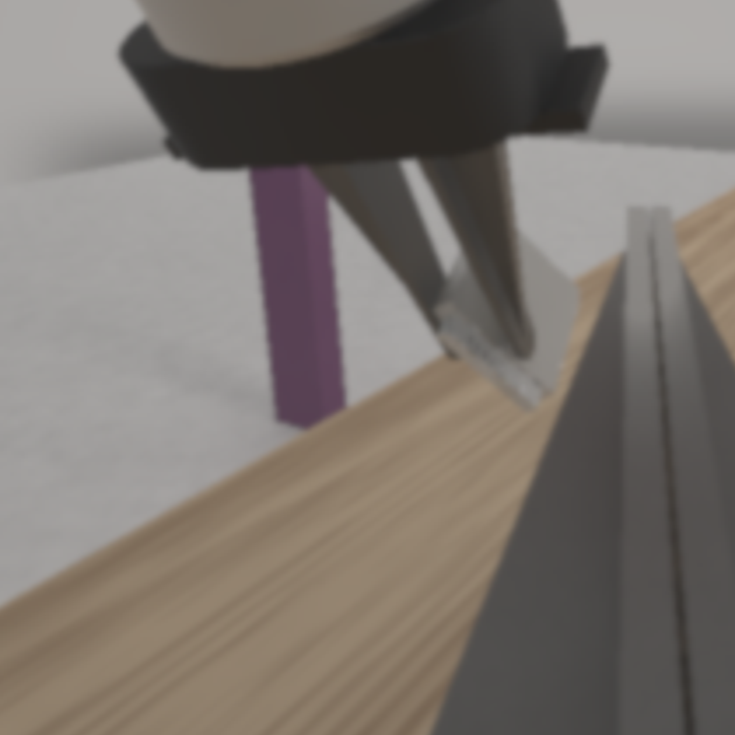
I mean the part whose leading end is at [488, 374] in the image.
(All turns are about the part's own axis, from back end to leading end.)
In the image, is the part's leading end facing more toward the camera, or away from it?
Toward
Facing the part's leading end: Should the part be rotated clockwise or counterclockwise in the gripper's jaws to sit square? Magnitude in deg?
Clockwise, 26 degrees
